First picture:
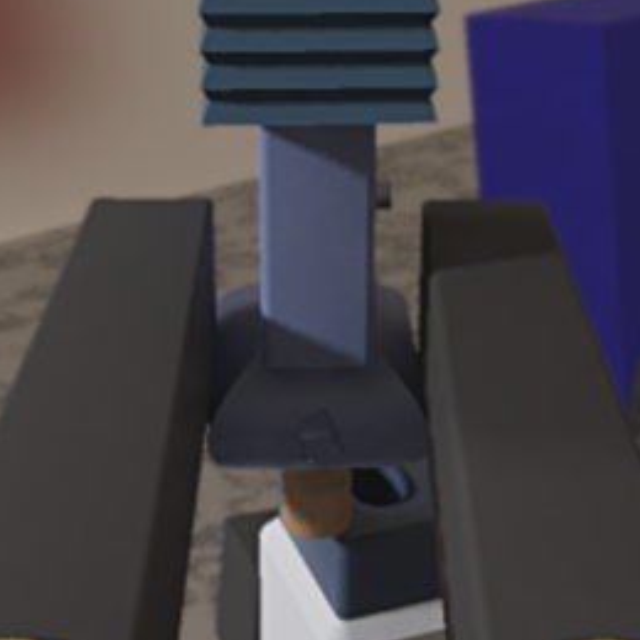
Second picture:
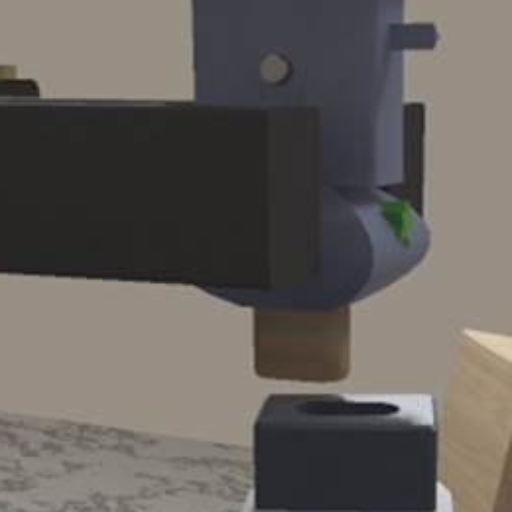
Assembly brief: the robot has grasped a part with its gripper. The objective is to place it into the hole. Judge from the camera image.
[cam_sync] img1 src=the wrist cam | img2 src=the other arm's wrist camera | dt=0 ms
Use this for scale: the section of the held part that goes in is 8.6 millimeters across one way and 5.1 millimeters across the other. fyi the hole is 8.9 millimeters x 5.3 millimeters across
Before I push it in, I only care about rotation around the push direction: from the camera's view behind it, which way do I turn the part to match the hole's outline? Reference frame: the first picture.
Counterclockwise

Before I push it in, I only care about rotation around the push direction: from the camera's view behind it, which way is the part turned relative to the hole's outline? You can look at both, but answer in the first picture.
Clockwise

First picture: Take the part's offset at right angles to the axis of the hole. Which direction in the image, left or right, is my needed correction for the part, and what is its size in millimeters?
Right, 5 mm

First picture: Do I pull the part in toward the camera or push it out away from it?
Push it out away from the camera, 6 mm.

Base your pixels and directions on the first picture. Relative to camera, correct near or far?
Far

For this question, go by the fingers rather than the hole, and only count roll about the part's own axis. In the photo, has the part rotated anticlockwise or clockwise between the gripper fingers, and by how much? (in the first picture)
It has rotated 2° anticlockwise between the fingers.

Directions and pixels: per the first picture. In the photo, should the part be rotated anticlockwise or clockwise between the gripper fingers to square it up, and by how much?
It should be rotated 2° clockwise between the fingers.

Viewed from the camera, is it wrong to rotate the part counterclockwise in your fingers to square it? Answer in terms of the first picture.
Yes
